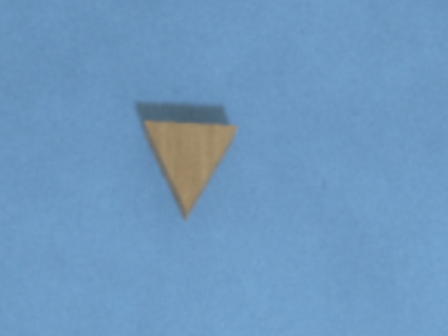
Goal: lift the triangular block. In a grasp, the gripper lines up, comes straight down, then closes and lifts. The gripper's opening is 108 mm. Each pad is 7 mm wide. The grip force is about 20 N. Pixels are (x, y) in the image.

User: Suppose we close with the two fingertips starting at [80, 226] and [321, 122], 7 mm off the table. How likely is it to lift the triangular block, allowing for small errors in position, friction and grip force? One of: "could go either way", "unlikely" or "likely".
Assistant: could go either way
